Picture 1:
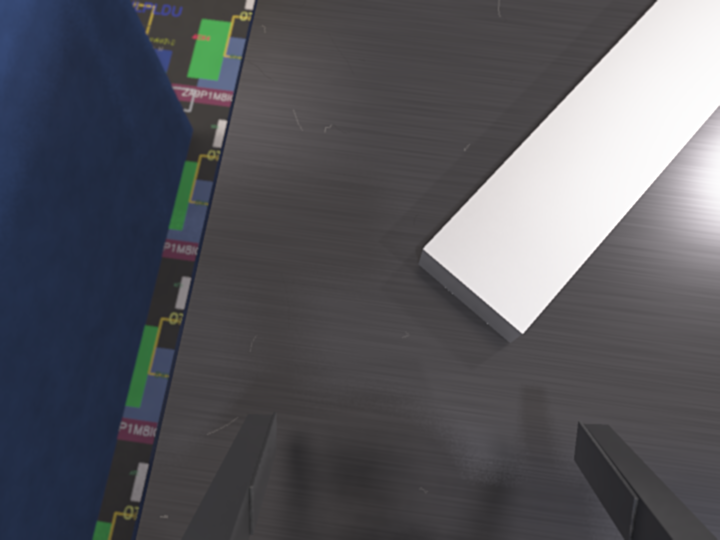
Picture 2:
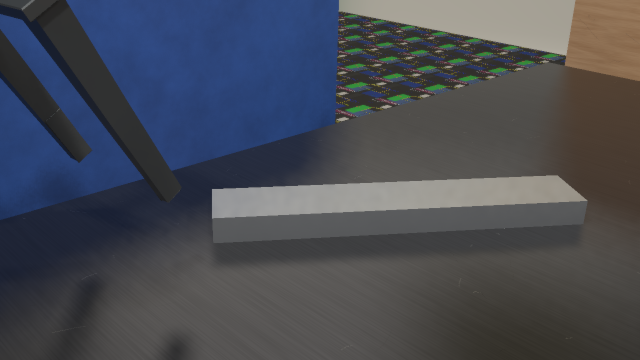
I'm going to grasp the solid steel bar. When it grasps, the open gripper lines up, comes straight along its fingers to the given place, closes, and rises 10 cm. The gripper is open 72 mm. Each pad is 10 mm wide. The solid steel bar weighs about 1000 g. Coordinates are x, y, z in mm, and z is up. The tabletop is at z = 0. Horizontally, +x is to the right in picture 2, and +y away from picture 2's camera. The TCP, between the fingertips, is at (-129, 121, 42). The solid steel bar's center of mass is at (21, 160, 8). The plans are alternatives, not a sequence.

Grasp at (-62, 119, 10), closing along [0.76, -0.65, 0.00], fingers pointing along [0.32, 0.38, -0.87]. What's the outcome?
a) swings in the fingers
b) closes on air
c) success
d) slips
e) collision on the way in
e

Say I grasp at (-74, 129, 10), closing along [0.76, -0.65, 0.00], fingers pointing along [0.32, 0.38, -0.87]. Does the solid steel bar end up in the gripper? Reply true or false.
false

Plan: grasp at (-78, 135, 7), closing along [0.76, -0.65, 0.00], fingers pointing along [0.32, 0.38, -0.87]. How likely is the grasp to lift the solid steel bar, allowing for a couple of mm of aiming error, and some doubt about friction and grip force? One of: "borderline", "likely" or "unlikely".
unlikely

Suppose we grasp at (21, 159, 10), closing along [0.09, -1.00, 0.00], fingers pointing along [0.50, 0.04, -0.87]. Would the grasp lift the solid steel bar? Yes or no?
Yes

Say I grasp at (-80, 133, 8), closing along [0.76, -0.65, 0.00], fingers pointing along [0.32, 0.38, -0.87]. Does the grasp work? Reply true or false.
false

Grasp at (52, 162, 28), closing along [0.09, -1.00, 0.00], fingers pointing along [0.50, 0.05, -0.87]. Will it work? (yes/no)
no
